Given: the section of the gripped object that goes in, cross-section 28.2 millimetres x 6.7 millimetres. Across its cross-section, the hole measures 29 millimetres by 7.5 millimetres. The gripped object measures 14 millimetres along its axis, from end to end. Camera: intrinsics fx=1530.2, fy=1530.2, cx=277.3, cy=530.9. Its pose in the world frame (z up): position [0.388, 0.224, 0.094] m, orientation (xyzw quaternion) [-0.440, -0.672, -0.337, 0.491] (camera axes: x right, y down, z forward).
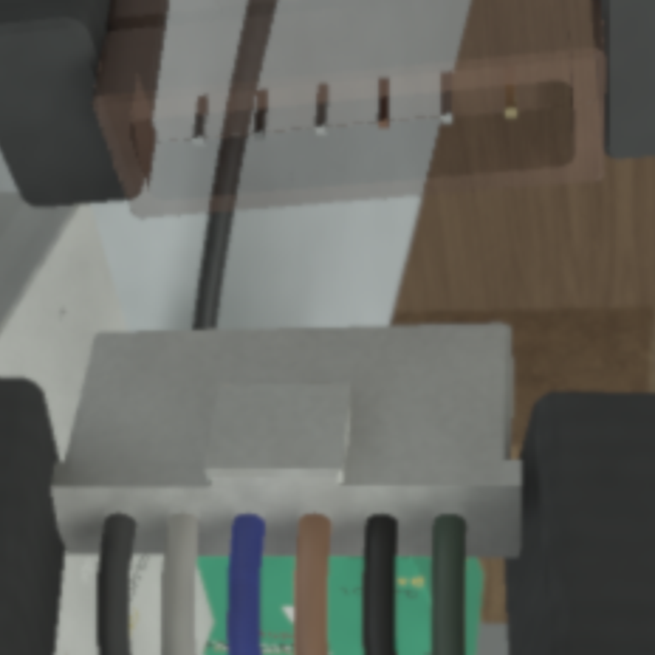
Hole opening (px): (351, 143)
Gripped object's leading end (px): (303, 359)
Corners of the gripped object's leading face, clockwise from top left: (93, 328), (511, 320), (512, 390), (114, 395)
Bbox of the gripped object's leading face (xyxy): [93, 320, 512, 395]
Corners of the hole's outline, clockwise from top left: (125, 121), (573, 78), (574, 166), (152, 201)
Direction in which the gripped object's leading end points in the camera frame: [0.10, -0.80, 0.60]
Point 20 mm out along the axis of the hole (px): (339, 385)
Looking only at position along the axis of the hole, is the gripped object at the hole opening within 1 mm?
No
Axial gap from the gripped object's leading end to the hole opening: 10.2 mm
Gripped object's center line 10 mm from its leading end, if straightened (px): (295, 481)
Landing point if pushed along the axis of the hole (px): (310, 247)
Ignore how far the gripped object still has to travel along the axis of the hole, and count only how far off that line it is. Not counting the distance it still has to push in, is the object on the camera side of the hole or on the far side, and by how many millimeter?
On the far side, 10.2 mm.
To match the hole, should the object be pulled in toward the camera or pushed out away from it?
Pulled in
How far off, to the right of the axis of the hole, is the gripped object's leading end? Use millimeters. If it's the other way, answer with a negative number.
-2.4
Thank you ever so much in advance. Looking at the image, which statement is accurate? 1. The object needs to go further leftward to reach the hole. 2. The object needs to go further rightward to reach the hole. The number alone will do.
2
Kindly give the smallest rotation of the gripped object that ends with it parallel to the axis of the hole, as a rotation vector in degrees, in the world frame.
[-1, -1, 6]
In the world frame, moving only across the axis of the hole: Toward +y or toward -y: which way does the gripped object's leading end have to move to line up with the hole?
-y
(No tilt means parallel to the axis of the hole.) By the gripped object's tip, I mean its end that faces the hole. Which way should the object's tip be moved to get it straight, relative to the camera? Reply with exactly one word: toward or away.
toward
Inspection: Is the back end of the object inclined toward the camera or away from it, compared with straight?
The back end is inclined 5° toward the camera.
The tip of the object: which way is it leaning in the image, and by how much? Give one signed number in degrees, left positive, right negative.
-3°
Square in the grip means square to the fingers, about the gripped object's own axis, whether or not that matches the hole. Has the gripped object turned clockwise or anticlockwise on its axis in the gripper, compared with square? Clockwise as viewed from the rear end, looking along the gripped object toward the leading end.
Anticlockwise
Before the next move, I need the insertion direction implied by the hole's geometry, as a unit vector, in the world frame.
[-0.98, 0.15, -0.11]
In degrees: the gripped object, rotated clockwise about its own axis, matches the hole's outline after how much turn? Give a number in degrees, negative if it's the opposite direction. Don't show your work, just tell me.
-2
